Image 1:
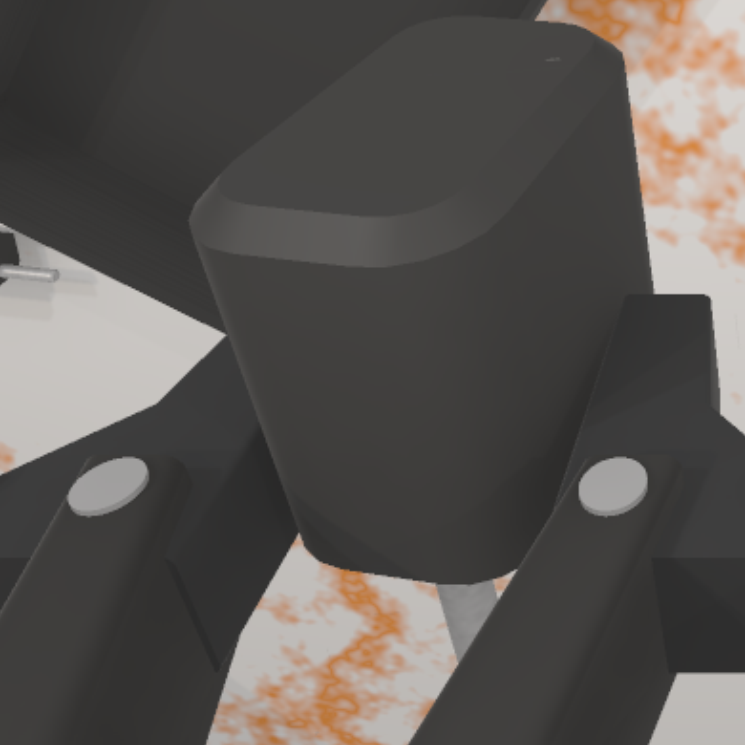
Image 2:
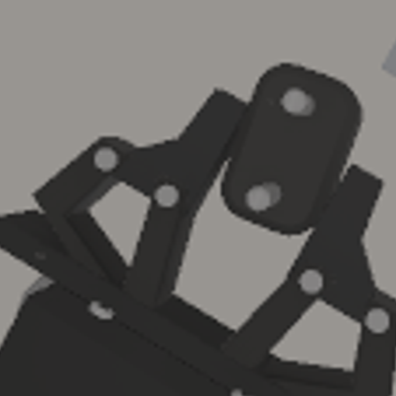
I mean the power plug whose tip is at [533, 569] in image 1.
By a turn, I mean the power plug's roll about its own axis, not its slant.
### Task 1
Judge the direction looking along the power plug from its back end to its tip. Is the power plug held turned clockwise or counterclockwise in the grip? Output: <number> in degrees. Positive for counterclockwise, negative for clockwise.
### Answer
-9
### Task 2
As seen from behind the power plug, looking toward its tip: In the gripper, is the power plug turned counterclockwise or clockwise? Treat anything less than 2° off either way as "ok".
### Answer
Clockwise
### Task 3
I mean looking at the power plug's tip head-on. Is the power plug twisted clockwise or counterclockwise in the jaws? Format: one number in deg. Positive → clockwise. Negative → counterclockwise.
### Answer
-9
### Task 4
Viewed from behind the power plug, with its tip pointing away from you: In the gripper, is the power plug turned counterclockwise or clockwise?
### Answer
Clockwise
